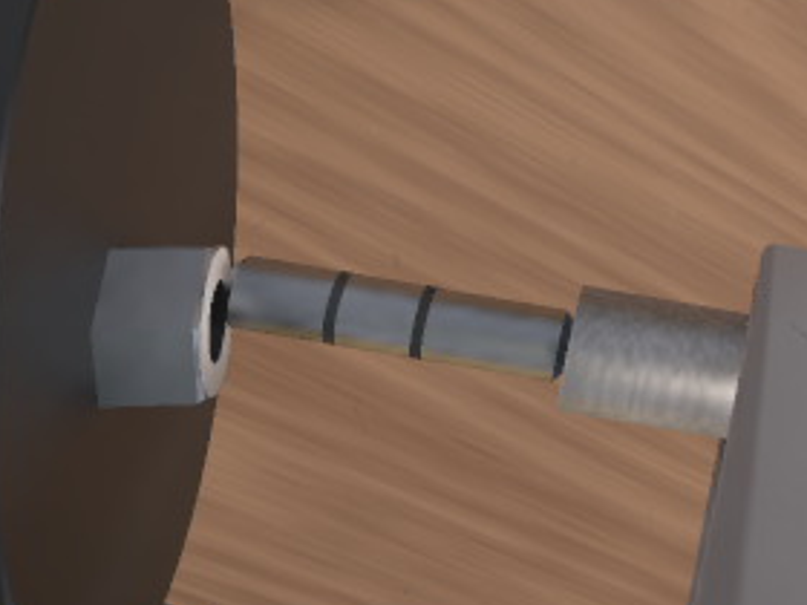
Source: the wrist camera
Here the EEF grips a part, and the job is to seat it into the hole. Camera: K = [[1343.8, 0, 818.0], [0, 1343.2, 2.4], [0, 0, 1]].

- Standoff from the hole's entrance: 0.6 mm
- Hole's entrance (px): (217, 321)
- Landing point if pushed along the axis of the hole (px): (223, 289)
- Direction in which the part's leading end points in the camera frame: [-0.98, -0.19, -0.09]
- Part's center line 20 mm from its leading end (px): (458, 328)

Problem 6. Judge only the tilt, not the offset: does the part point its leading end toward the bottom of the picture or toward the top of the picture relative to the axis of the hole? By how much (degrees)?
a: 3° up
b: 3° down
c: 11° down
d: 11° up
d

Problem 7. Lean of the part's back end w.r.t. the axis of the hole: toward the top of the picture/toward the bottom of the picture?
Down
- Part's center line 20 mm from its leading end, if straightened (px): (465, 284)
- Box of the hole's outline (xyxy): [207, 279, 226, 364]
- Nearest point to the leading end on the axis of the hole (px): (224, 321)
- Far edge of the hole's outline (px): (225, 320)
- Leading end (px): (230, 289)

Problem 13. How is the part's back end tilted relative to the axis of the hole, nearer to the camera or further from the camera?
Nearer

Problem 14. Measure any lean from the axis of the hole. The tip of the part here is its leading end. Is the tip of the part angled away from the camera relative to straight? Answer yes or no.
yes
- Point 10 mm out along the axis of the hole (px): (339, 318)

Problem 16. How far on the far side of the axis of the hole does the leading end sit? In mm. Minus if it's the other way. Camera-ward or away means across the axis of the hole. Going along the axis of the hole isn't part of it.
1.6
